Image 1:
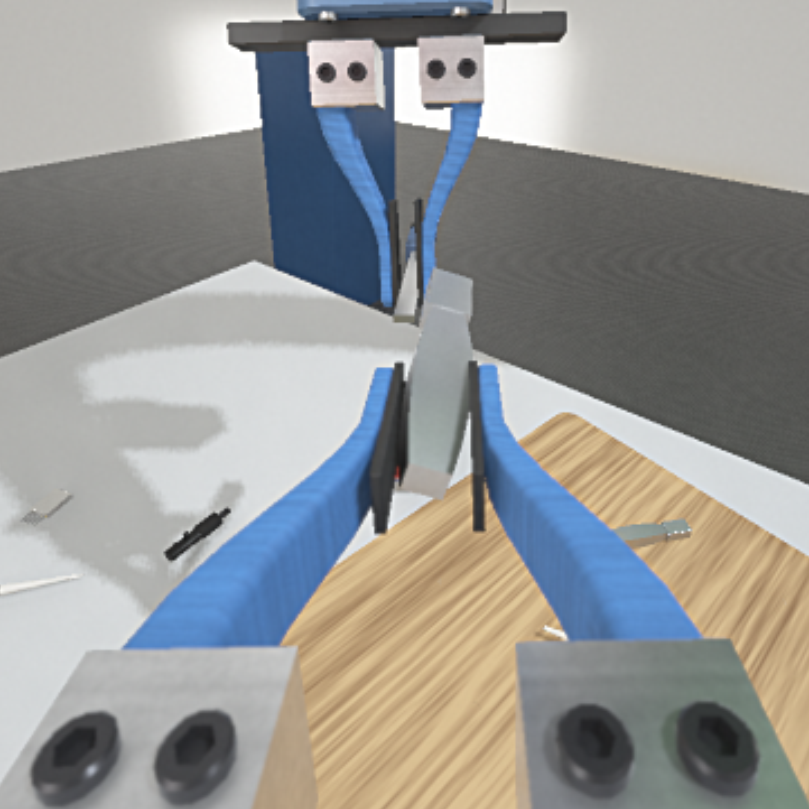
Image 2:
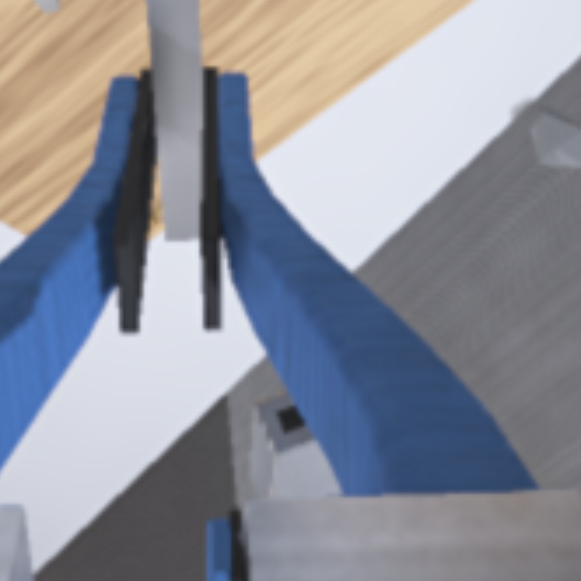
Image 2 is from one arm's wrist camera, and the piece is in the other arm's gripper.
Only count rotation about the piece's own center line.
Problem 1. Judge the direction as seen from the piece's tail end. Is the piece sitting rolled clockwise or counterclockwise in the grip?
Clockwise
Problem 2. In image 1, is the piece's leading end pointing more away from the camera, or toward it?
Away
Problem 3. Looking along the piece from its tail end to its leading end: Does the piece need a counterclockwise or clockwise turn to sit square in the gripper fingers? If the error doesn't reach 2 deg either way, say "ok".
Counterclockwise
